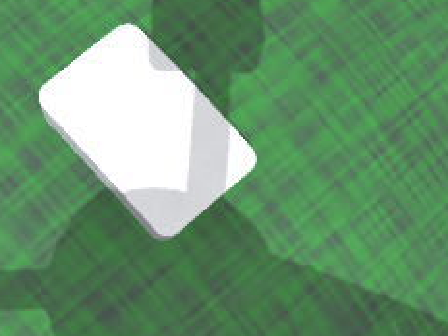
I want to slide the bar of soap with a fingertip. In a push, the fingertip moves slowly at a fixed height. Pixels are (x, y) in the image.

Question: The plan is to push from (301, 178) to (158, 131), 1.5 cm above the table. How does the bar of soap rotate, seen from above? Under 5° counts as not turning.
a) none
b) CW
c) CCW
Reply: a
